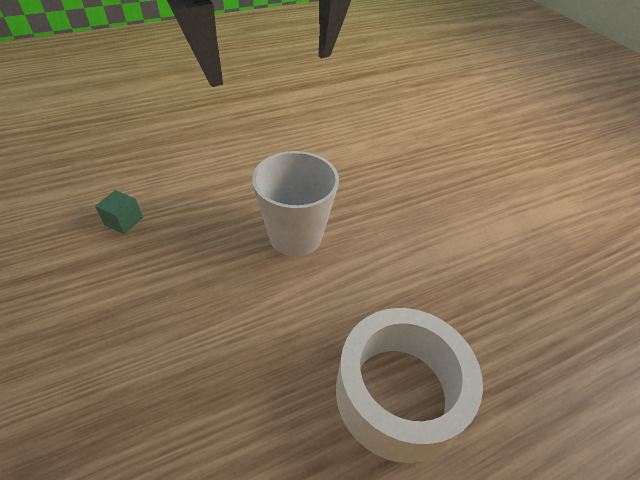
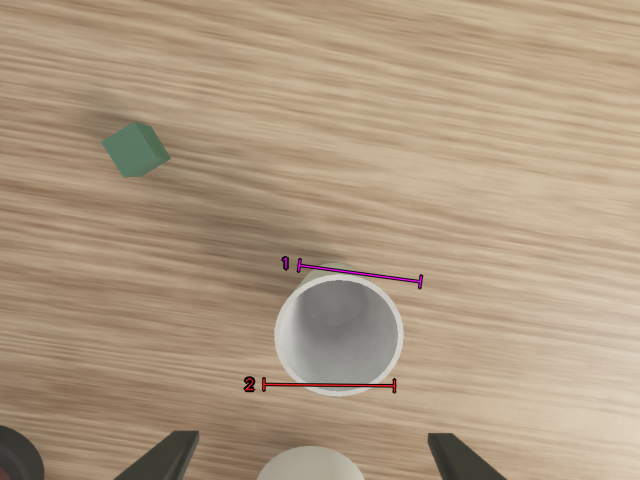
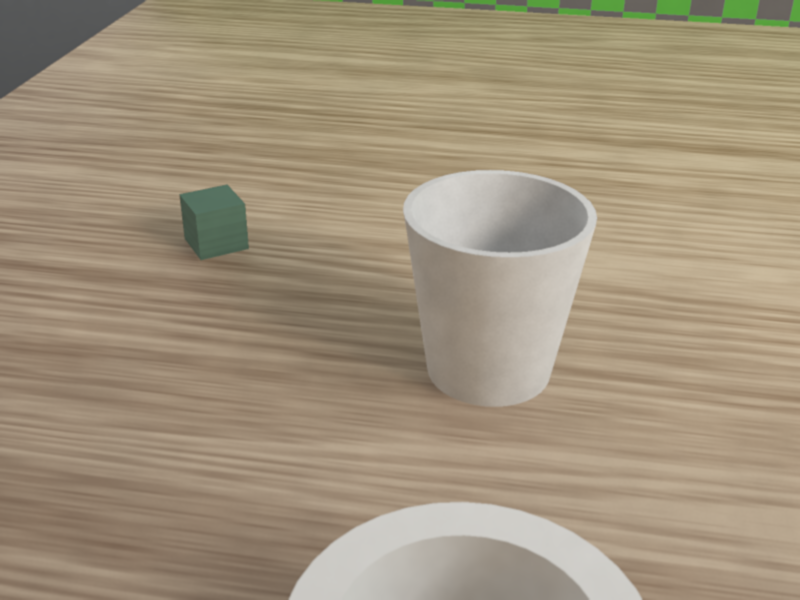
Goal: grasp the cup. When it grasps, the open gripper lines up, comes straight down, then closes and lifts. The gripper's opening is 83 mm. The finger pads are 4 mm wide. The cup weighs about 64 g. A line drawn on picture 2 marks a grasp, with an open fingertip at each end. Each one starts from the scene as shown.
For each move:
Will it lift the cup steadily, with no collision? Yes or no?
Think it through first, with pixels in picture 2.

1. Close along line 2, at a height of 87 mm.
Open fingertips: (263, 384) and (394, 385)
Way in: clear.
Between the pads: nothing. They close 4 mm short of it.
Answer: No

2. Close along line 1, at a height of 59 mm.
Open fingertips: (299, 265) and (420, 281)
Way in: clear.
The fingers overlap it by 24 mm from their tips.
They meet a corner or a slope.
That's too steep for friction to hold.
Answer: No
